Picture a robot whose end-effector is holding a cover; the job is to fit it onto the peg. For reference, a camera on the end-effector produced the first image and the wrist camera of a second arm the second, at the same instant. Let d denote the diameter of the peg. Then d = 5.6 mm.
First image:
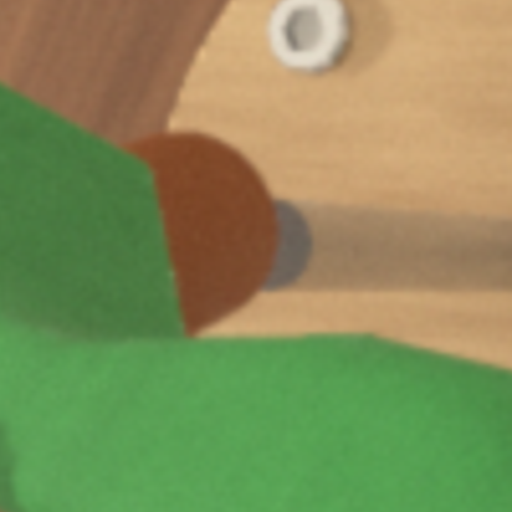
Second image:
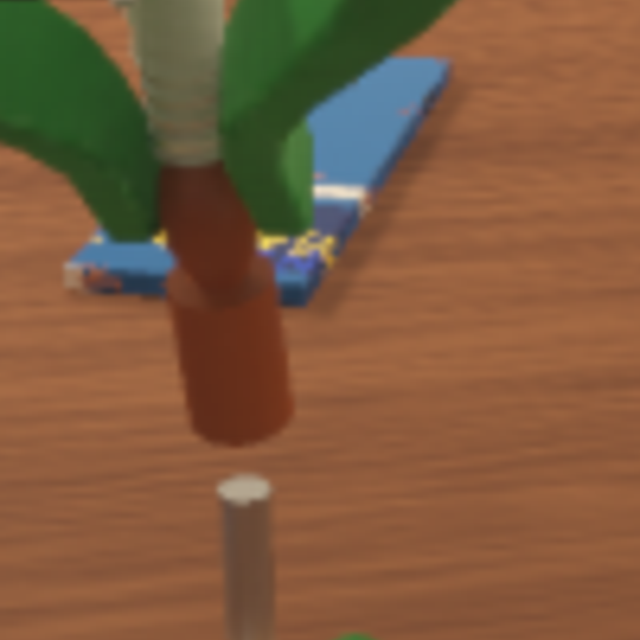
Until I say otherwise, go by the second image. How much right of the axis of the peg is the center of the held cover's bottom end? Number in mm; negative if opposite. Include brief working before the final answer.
Leading end at (242, 414), peg at (244, 489)
Gap along the axis ≈ 8.1 mm
Pushed straight on, it lands at (245, 483)
Its miss has a component of 0.9 px right
Scale that way ≈ 9.46 px/mm
Offset = 0.9 / 9.46 = 0.1 mm
Final answer: +0.1
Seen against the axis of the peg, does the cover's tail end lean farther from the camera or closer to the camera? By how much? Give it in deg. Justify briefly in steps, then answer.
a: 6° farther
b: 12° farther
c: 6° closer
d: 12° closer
If it were straight, the cover would be seen about 64° from end-on
It's seen about 52° from end-on
Its tail end leans 64 - 52 = 12° closer to the camera, so its leading end points farther from the camera
Final answer: d
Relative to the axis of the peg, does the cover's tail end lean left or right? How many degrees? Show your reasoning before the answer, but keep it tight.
Leading end at (242, 414)
30 mm back along its center line: (202, 175)
If it were straight, that would be at (230, 144)
The difference has a component of 29.0 px left
At about 10.18 px/mm, that's 29.0 / 10.18 = 2.8 mm
Its tail end leans asin(2.8 / 30) = 5° that way, so its leading end points right
Final answer: left, 5°
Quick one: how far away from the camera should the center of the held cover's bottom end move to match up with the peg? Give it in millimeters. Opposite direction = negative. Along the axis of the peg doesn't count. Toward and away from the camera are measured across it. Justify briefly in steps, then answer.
The second image: leading end at (242, 414), peg at (244, 489)
The first image: leading end at (186, 227), peg at (269, 244)
Let g be the gap along the axis, d the offset away from the second image's camera, and s the offset to the right in the second image
s ≈ 0.1 mm
In the second image it looks 7.8 mm out along the axis: 0.89 g + 0.46 d = 7.8
In the first image it looks 4.7 mm out along the axis: 0.45 g + 0.78 d - 0.43 s = 4.7
Solving: g = 8.0 mm, d = 1.5 mm
Final answer: -1.5
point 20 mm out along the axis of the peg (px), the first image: (94, 235)
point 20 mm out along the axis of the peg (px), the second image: (237, 316)
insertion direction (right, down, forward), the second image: [-0.01, 0.91, 0.40]
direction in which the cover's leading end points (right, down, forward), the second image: [0.06, 0.80, 0.60]
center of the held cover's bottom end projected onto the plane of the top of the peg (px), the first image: (252, 231)
